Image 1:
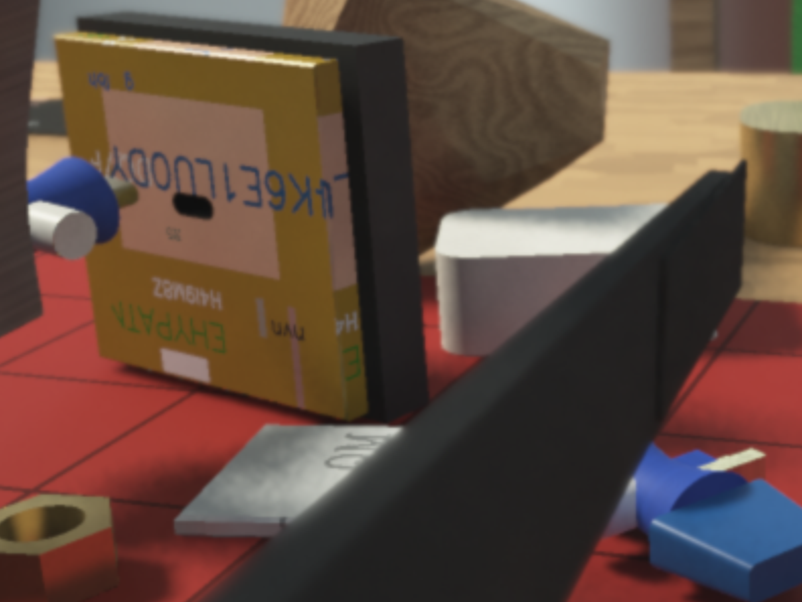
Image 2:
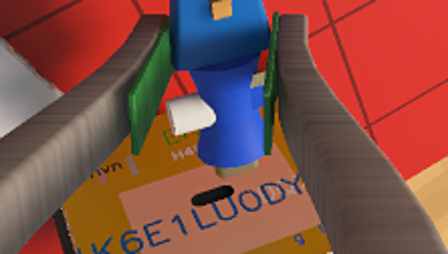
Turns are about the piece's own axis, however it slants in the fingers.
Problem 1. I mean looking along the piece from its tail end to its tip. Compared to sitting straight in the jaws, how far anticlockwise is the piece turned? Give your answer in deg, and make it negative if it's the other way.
22

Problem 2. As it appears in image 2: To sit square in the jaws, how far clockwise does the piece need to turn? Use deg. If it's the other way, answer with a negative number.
22

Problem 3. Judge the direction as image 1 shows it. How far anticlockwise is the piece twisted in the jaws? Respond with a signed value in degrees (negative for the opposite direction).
22
